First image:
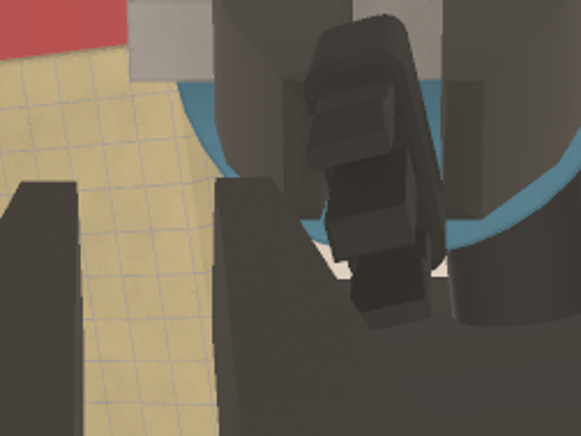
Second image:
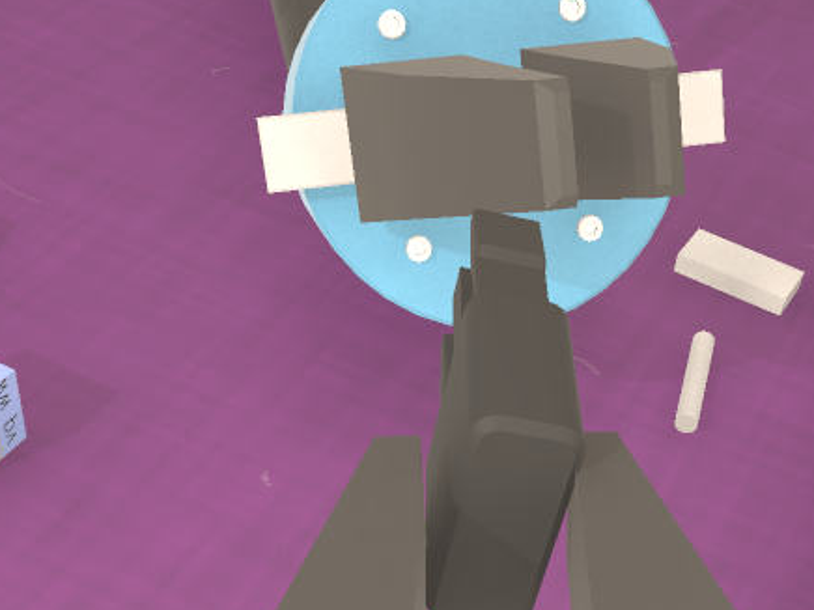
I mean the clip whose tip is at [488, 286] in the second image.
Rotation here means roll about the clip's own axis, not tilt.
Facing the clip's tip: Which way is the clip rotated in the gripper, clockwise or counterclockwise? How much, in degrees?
14 degrees counterclockwise
